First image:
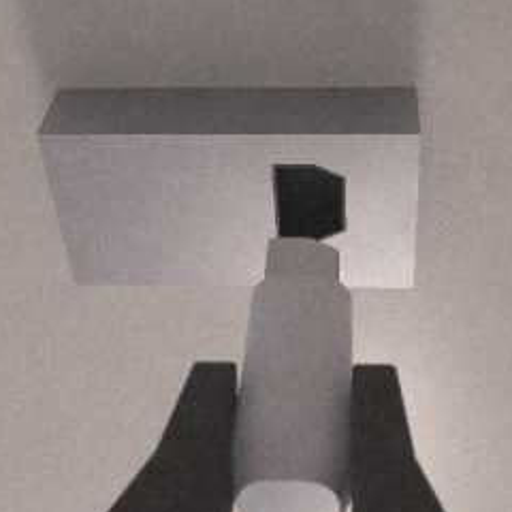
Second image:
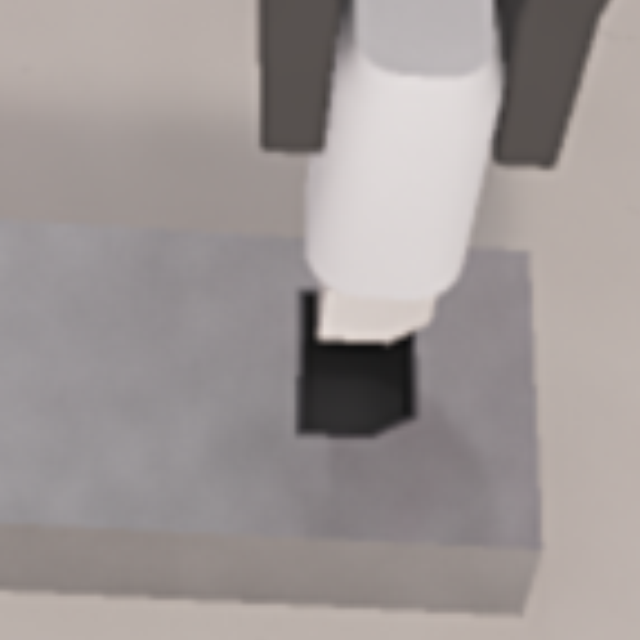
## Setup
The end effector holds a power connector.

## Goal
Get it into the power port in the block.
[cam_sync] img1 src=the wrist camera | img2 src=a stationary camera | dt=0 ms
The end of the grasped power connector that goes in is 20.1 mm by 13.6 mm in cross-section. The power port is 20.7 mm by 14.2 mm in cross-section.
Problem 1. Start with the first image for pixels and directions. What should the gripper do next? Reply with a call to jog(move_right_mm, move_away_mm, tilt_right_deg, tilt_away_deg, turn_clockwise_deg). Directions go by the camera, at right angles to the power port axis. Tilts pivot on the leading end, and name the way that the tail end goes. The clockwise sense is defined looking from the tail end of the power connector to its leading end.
jog(0.0, 0.0, 0, 0, 0)
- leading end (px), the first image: (305, 273)
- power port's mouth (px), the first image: (310, 204)
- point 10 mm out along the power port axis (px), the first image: (308, 235)
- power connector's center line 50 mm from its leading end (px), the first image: (290, 501)
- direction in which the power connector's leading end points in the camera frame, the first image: [0.05, -0.59, 0.81]
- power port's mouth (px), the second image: (357, 363)
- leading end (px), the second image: (374, 272)
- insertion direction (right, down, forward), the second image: [-0.11, 0.66, 0.74]
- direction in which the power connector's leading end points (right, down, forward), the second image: [-0.11, 0.66, 0.74]
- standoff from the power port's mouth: 21.4 mm
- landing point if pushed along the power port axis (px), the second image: (356, 363)
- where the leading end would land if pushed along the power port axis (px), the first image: (309, 204)
